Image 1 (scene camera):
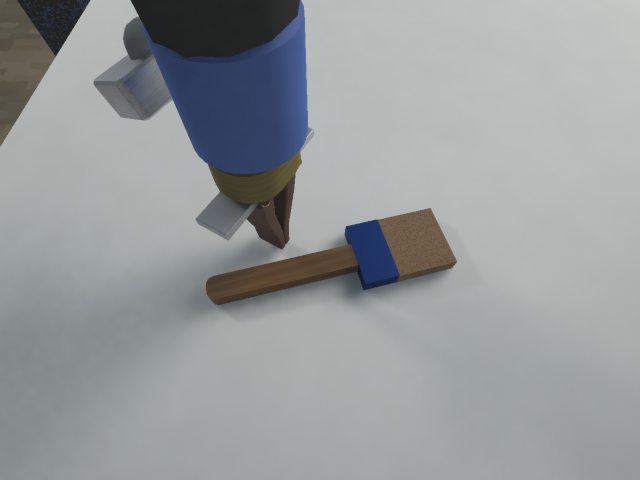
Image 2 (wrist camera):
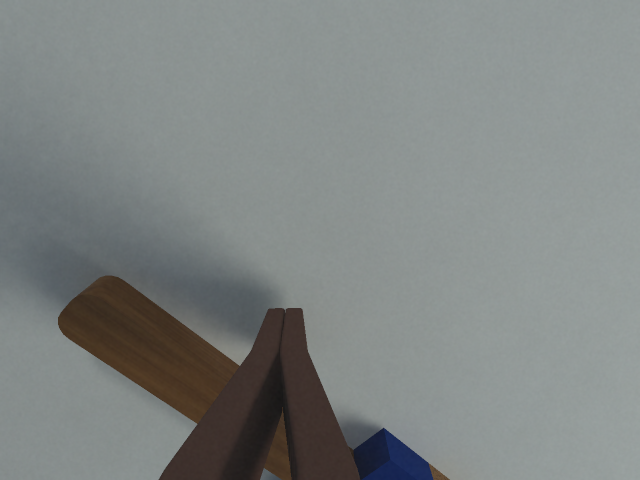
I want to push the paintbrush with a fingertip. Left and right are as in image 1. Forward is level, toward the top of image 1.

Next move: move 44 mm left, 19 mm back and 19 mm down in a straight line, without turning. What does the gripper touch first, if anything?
The table
